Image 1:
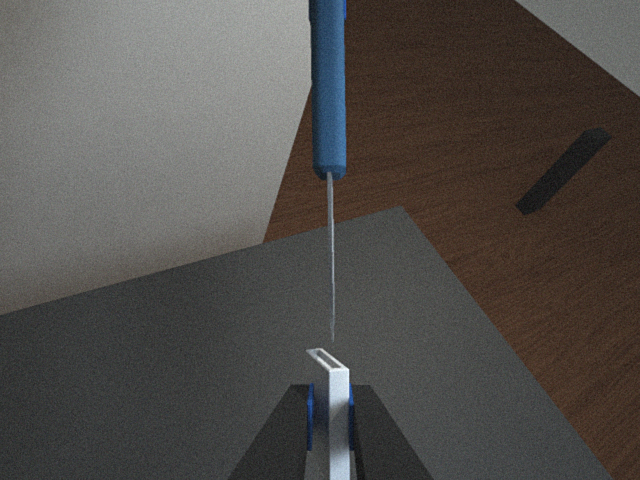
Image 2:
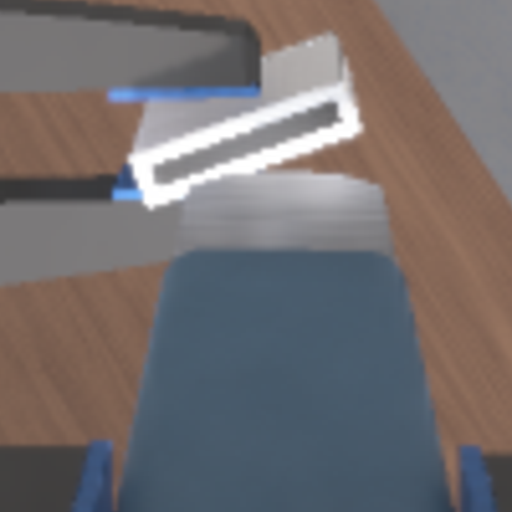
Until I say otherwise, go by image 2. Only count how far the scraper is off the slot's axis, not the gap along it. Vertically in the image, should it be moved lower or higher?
Higher
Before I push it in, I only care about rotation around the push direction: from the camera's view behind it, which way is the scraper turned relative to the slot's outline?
Clockwise
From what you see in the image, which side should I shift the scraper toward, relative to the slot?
The left
